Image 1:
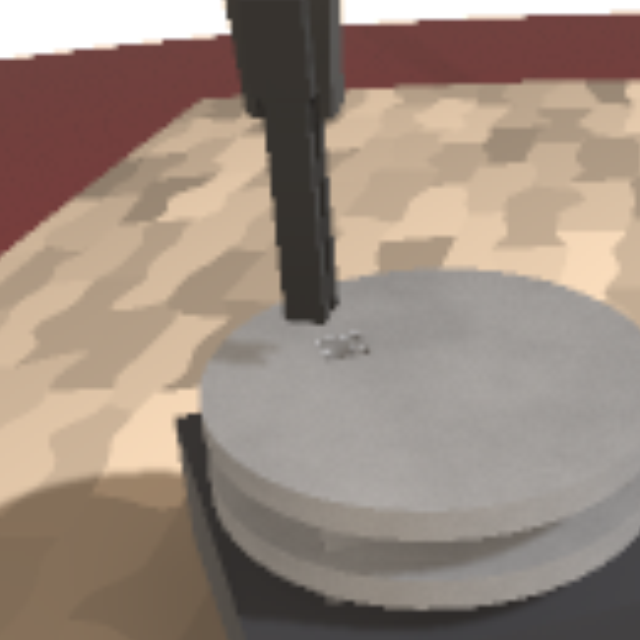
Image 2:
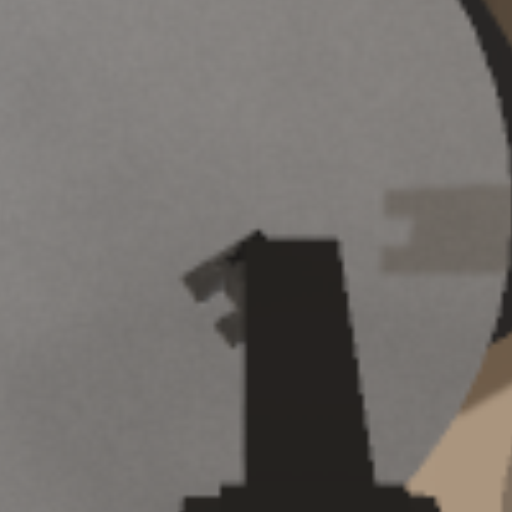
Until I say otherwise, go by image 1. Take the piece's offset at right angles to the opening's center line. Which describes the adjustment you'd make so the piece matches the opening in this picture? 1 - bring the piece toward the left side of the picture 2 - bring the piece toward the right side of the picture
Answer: 2
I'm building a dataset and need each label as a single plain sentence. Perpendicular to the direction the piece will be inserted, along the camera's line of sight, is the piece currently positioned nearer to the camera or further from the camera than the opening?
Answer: It is positioned nearer to the camera.
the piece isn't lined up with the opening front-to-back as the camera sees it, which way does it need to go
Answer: back, away from the camera
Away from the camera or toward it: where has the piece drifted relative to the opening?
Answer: Toward it
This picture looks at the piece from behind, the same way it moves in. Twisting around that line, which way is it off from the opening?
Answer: Clockwise.
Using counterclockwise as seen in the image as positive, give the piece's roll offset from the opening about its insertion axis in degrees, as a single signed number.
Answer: -34
